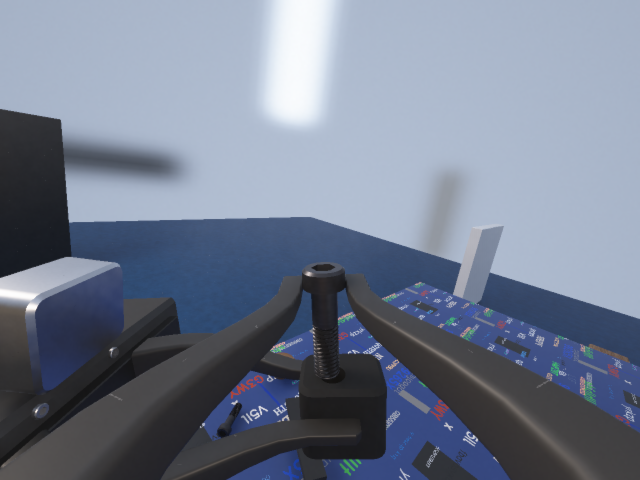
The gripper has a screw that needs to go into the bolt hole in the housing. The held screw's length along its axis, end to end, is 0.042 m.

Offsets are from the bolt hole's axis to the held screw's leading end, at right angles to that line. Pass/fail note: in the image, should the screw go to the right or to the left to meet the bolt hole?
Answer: To the right
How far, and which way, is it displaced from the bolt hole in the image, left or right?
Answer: 2 mm left
